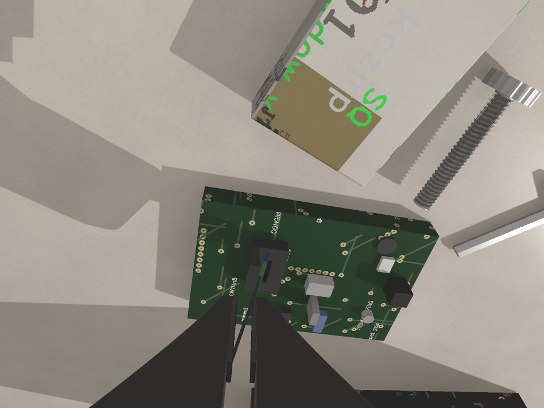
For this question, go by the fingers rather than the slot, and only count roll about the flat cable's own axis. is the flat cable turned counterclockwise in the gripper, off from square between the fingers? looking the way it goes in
no

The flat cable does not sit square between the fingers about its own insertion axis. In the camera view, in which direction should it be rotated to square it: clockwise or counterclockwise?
Counterclockwise

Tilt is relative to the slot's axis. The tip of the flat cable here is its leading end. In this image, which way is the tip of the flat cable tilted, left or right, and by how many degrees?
Right, 15 degrees

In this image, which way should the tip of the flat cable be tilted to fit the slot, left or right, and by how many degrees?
Left, 15 degrees

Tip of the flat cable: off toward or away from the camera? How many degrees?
Toward, 6°

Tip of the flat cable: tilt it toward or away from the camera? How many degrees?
Away, 6°

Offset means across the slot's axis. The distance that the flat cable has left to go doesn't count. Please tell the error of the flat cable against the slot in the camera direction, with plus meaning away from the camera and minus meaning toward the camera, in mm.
-5.9 mm

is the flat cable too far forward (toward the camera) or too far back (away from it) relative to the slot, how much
too far forward, 5.9 mm

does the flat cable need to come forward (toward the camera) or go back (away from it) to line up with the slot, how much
back, 5.9 mm
